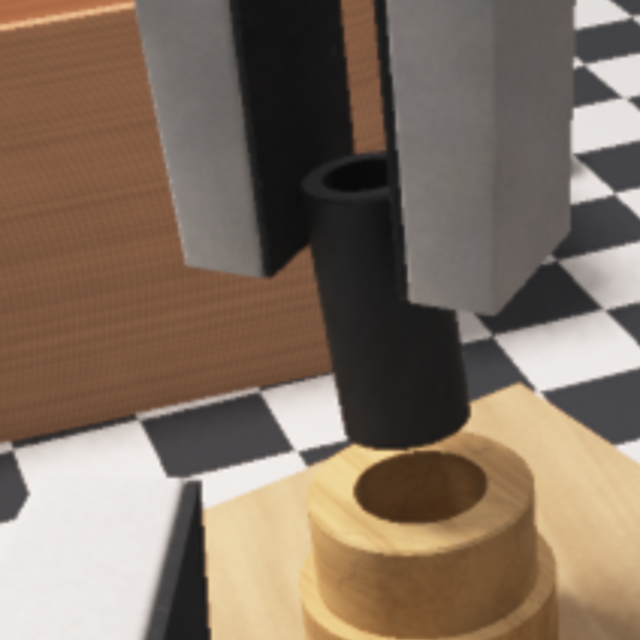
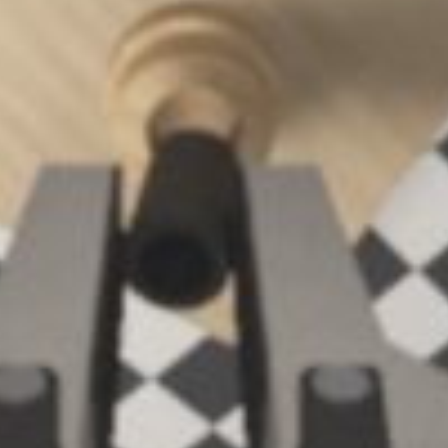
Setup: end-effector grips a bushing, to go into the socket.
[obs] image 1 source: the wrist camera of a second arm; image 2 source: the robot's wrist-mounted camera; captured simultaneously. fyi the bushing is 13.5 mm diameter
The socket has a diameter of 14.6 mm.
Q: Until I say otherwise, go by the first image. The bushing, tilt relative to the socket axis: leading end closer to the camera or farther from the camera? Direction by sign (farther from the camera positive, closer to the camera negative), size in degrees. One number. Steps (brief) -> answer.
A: If it were straight, the bushing would be seen about 59° from end-on
It's seen about 63° from end-on
Its rear end leans 63 - 59 = 4° farther from the camera, so its leading end points closer to the camera
=> -4

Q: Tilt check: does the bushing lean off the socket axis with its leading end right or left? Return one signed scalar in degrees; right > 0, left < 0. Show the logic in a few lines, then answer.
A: Leading end at [407, 420]
20 mm back along its center line: [377, 242]
If it were straight, that would be at [392, 247]
The difference has a component of 14.1 px left
At about 10.1 px/mm, that's 14.1 / 10.1 = 1.4 mm
Its rear end leans asin(1.4 / 20) = 4° that way, so its leading end points right
=> 4

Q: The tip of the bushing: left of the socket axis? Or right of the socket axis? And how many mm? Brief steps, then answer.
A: Leading end at [407, 420], socket at [420, 486]
Gap along the axis ≈ 9.5 mm
Pushed straight in, it lands at [413, 495]
Its miss has a component of 7.4 px left
Scale that way ≈ 9.3 px/mm
Offset = 7.4 / 9.3 = 0.8 mm
=> Left, 0.8 mm

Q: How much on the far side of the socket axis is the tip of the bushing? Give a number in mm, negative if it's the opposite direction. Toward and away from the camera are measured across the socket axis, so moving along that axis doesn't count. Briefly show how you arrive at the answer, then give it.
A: The first image: leading end at [407, 420], socket at [420, 486]
The second image: leading end at [194, 172], socket at [193, 133]
Let g be the gap along the axis, d the offset away from the first image's camera, and s the offset to the right in the first image
s ≈ -0.8 mm
In the first image it looks 7.1 mm out along the axis: 0.84 g + 0.54 d = 7.1
In the second image it looks 5.5 mm out along the axis: 0.4 g - 0.82 d - 0.4 s = 5.5
Solving: g = 9.5 mm, d = -1.7 mm
=> -1.7

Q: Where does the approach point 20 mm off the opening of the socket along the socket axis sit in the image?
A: [406, 323]

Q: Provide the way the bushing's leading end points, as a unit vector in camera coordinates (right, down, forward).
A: [0.14, 0.84, 0.53]

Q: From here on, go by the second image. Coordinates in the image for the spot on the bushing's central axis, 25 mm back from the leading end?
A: [177, 256]

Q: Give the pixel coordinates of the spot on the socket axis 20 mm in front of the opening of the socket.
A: [195, 194]

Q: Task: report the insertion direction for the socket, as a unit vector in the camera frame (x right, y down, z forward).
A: [0.00, -0.48, 0.88]

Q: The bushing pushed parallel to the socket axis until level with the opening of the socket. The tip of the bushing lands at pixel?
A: [193, 144]

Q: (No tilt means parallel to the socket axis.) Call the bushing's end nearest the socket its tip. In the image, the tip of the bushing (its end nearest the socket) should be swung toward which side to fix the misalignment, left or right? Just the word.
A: left

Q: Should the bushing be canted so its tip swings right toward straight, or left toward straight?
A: Left
